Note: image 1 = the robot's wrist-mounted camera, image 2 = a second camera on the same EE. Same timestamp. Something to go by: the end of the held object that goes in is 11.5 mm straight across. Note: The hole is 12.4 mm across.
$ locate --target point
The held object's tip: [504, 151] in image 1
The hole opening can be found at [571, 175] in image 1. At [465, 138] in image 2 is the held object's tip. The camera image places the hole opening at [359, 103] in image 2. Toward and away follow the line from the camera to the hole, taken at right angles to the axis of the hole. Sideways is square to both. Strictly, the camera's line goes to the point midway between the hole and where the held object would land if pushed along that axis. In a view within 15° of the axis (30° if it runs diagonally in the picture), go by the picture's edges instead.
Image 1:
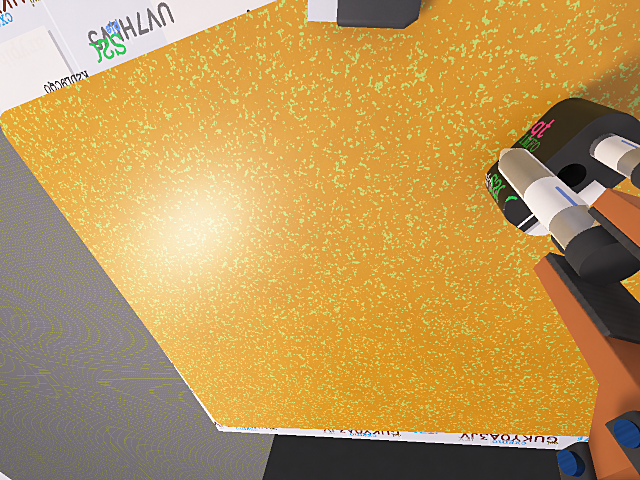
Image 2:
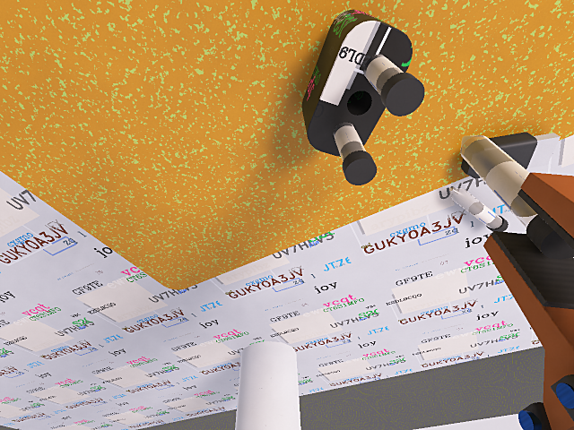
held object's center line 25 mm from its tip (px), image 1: [531, 180]
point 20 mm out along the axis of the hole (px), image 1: [593, 193]
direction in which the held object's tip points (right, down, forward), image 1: [0.09, -0.60, 0.80]
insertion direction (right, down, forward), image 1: [0.18, -0.52, 0.83]
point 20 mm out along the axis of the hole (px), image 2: [369, 119]
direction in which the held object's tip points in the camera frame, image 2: [0.09, -0.60, 0.80]
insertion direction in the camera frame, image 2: [-0.03, -0.65, 0.76]
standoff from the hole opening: 24.5 mm
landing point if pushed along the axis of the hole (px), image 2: [441, 117]
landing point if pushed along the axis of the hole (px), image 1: [488, 136]
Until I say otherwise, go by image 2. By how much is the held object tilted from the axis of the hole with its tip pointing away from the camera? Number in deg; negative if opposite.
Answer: 7.2
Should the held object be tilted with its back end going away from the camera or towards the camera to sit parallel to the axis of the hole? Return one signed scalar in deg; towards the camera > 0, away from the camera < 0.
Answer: -7.2
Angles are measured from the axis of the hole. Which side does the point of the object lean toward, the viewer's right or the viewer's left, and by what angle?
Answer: The viewer's right, 1.6°
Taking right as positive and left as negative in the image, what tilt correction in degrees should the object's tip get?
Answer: -1.6°
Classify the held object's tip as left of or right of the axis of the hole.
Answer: right
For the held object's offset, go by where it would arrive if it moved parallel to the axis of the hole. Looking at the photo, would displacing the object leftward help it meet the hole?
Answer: Yes
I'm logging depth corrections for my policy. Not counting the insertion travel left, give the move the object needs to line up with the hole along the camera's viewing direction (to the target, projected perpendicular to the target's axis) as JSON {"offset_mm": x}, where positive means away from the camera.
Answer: {"offset_mm": -38.1}
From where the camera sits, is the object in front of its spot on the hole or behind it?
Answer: behind
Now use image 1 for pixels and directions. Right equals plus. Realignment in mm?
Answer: 41.7 mm
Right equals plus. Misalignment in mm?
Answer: -41.7 mm
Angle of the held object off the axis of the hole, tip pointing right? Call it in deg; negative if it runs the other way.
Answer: -5.5
